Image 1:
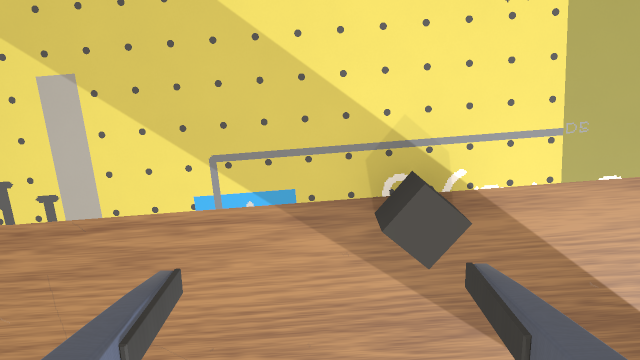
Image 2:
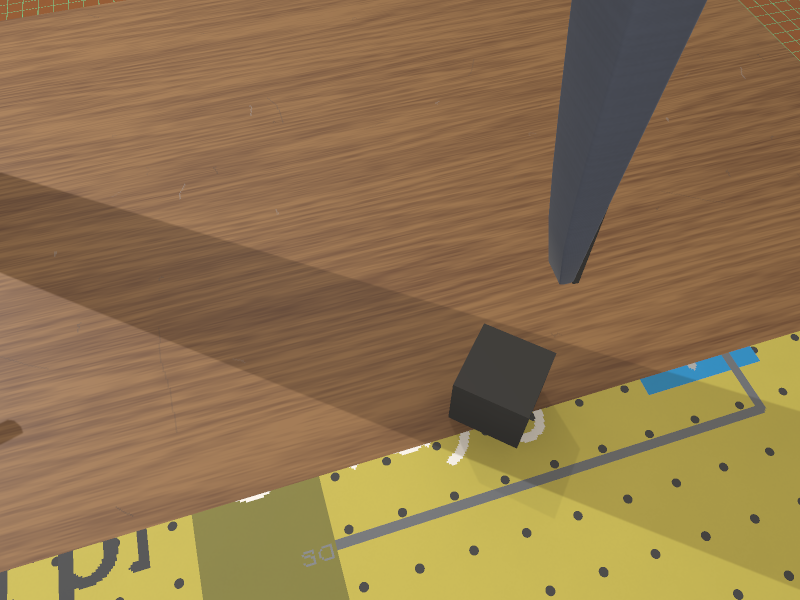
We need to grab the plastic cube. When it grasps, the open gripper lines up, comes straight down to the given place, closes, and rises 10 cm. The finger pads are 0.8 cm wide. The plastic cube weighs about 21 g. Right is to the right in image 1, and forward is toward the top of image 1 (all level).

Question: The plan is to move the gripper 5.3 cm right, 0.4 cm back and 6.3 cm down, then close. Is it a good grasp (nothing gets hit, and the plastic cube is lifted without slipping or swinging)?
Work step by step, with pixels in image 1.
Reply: Open fingertips: (350, 223) and (543, 219)
Their height above the table: 3.5 cm
Way in: clear.
Between the pads: nothing. They close 0.7 cm short of it.
Answer: No

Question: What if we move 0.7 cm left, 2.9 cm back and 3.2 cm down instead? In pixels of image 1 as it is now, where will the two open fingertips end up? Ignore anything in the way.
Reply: (193, 315) and (414, 311)

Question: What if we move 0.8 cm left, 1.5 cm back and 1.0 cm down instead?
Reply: (170, 309) and (428, 303)

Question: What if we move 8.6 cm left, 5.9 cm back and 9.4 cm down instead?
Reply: (77, 307) and (235, 303)

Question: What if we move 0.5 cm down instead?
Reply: (187, 273) and (459, 267)

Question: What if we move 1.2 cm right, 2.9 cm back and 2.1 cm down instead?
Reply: (239, 331) and (474, 326)
